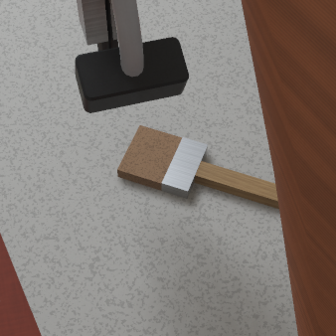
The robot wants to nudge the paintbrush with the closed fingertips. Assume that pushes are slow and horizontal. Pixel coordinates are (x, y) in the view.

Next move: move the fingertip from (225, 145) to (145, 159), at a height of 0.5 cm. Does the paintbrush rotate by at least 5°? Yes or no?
Yes

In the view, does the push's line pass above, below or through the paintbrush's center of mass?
Above it

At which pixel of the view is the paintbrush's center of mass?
(200, 172)

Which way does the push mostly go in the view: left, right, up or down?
left
